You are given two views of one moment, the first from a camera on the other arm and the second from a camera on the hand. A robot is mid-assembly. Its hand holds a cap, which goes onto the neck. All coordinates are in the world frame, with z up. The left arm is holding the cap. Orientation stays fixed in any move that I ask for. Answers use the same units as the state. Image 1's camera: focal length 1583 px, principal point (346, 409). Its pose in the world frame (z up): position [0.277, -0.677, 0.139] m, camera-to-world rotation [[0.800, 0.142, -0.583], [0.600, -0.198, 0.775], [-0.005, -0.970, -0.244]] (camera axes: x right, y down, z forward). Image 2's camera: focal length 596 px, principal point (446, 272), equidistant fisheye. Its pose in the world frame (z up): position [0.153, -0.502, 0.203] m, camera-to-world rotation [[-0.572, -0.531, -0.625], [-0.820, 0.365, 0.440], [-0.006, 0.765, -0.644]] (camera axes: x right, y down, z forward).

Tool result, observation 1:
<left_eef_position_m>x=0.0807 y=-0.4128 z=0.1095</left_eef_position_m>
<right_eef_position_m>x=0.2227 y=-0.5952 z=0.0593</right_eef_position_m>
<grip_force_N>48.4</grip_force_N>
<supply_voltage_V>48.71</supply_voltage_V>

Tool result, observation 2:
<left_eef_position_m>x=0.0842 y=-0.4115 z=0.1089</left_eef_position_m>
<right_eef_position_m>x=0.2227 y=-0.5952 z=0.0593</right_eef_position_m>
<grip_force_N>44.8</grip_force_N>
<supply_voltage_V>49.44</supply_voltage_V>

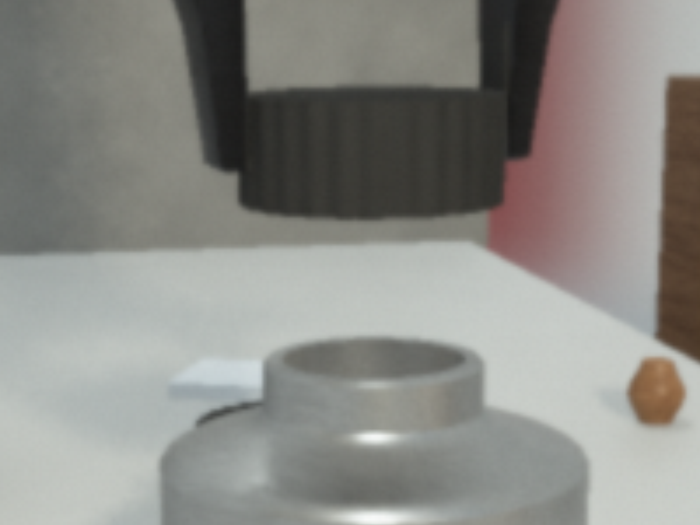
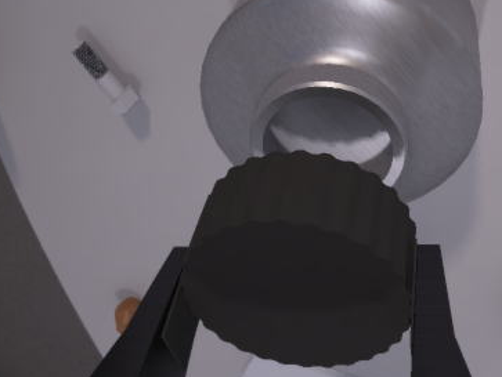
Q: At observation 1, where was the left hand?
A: x=0.0807 y=-0.4128 z=0.1095
